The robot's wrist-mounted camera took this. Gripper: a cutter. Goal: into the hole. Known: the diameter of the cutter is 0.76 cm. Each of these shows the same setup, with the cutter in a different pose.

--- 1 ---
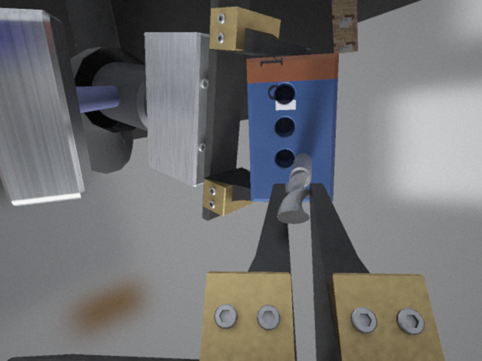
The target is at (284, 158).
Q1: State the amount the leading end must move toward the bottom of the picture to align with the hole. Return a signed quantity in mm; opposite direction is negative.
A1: -0.8
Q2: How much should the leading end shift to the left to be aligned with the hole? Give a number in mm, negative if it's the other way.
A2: 8.0
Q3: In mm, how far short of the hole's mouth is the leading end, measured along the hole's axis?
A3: Unclear when looking along the axis: roughly 0 to 11 mm. A side view would help.

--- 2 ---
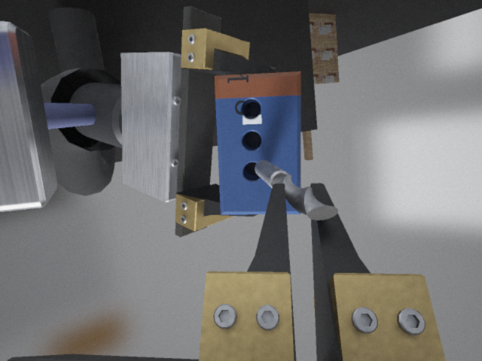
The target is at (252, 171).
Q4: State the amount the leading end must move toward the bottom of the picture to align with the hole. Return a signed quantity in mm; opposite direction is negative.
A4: 2.0
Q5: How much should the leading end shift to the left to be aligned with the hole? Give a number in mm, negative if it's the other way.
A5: 4.7
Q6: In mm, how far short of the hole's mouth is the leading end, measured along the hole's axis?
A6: Unclear when looking along the axis: roughly 0 to 13 mm. A side view would help.

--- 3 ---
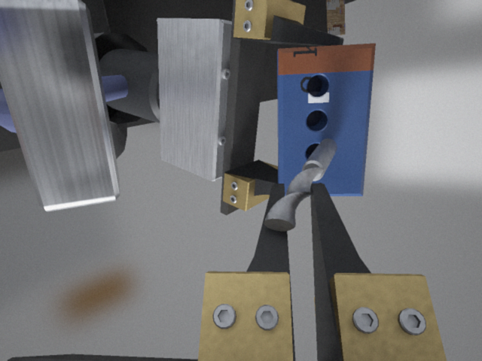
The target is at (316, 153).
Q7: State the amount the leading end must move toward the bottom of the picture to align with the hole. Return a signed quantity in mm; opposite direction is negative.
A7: 3.4
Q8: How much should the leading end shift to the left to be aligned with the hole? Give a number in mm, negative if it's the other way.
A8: 4.7
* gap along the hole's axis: 1.6 mm

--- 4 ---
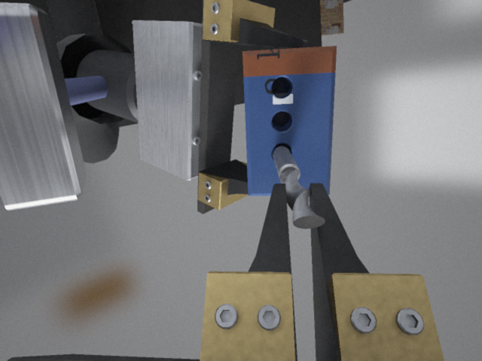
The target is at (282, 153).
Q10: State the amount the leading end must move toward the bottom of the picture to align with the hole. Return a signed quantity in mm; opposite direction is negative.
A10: -0.3
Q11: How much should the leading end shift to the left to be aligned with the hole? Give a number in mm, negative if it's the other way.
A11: -0.4
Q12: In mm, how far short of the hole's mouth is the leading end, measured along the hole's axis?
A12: Unclear when looking along the axis: roughly 0 to 11 mm. A side view would help.

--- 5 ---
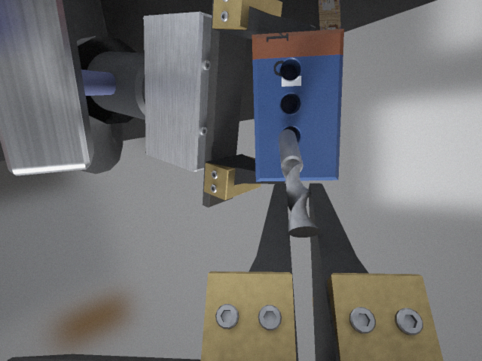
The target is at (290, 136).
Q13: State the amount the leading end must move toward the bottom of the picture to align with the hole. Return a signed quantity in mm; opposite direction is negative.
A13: -0.1
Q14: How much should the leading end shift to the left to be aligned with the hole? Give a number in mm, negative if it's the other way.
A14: -1.8
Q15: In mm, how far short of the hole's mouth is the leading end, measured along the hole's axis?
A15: Unclear when looking along the axis: roughly 0 to 13 mm. A side view would help.

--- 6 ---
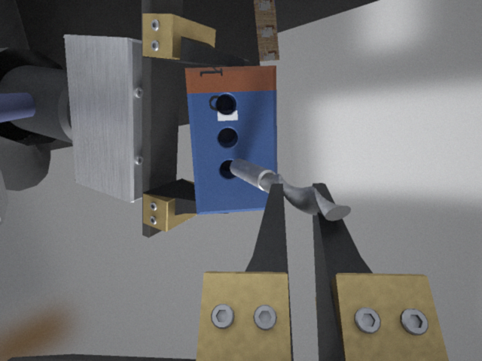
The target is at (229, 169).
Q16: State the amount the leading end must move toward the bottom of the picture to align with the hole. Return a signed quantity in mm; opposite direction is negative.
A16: 1.5
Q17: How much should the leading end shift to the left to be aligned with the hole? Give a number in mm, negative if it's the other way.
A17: 3.5
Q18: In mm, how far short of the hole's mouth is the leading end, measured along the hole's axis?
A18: Unclear when looking along the axis: roughly 0 to 12 mm. A side view would help.

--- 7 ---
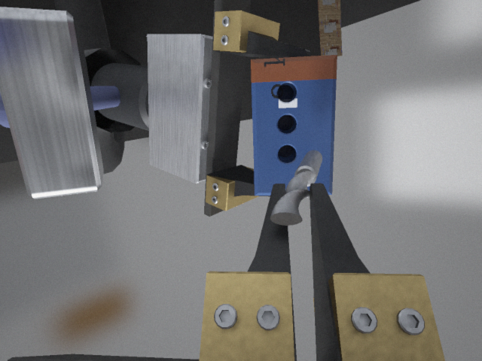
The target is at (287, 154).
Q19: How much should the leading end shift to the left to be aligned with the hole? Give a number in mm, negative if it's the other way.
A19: 11.0
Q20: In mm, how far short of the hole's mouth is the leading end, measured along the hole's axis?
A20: Unclear when looking along the axis: roughly 6 to 21 mm. A side view would help.

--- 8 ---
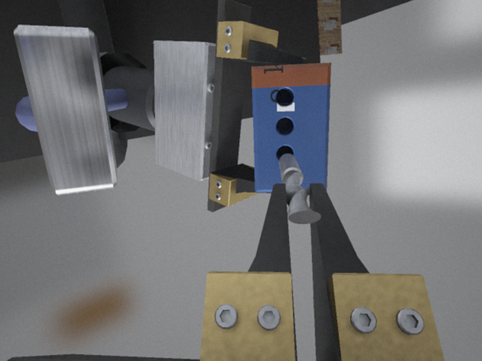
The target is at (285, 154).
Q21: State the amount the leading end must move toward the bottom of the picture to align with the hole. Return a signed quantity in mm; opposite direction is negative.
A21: 0.0
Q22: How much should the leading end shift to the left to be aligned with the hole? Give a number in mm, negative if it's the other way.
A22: 0.0
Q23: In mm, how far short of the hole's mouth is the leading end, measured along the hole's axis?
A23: Unclear when looking along the axis: roughly 16 to 32 mm. A side view would help.
